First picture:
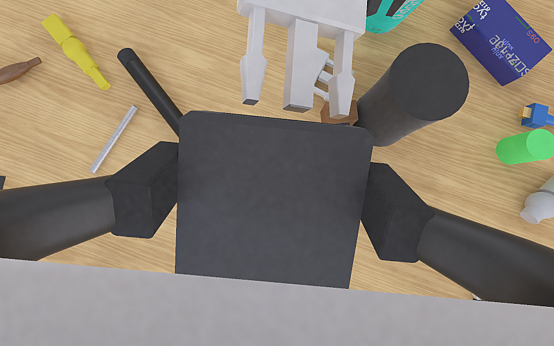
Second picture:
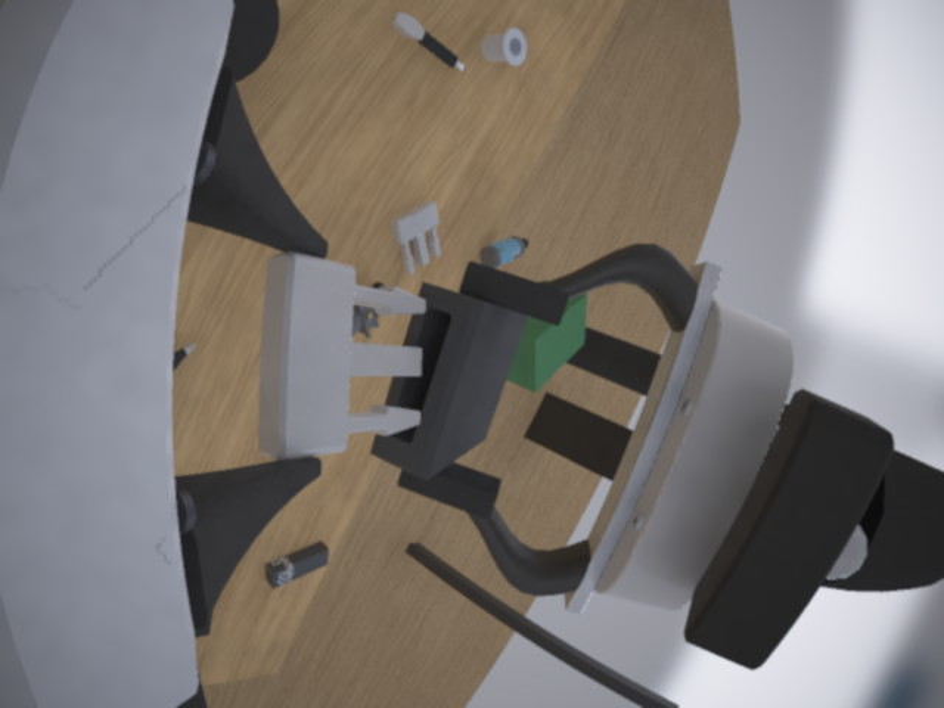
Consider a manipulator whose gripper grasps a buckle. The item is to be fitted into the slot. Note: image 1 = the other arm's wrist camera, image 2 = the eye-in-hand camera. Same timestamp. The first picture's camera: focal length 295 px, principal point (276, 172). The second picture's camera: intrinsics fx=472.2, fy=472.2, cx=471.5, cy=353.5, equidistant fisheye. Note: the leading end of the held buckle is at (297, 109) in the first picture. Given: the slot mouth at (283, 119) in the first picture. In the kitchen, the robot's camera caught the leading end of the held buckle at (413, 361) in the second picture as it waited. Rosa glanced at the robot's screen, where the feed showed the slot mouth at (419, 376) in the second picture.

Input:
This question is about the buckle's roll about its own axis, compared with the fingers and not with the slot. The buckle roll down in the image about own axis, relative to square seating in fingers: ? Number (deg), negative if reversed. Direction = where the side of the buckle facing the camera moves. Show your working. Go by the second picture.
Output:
Across its leading end, its midline runs from (410, 423) to (416, 299)
Square in the fingers, that would run from (412, 423) to (414, 299)
So it's rolled about 3° down in the image
So: +3
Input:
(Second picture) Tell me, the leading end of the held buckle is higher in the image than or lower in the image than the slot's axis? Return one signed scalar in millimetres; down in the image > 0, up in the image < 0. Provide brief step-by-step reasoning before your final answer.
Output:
Leading end at (413, 361), slot at (419, 376)
Gap along the axis ≈ 3.1 mm
Pushed straight in, it lands at (417, 361)
Its miss has a component of 15.6 px up in the image
Scale that way ≈ 3.8 px/mm
Offset = 15.6 / 3.8 = 4.1 mm
So: -4.1
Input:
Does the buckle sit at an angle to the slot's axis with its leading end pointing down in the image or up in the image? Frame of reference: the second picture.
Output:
down
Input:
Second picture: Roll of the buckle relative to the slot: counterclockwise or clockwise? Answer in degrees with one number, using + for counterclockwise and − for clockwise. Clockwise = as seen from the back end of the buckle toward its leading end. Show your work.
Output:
Across its leading end, its midline runs from (410, 423) to (416, 299)
Matched to the slot, that would run from (396, 418) to (431, 302)
So it's rolled about 18° counterclockwise
So: +18
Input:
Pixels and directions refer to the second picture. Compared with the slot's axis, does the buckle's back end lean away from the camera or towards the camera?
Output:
away
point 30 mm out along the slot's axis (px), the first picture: (295, 7)
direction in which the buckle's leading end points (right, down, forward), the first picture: [-0.07, 1.00, -0.04]
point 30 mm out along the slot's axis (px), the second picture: (360, 386)
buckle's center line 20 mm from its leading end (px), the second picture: (357, 359)
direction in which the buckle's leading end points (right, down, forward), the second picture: [0.52, 0.04, 0.85]
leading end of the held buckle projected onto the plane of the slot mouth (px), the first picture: (295, 120)
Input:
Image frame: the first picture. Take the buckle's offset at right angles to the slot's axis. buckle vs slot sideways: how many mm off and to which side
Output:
3.7 mm, right
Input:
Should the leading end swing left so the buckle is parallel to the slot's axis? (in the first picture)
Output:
yes
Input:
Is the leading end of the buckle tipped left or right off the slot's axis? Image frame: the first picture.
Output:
right
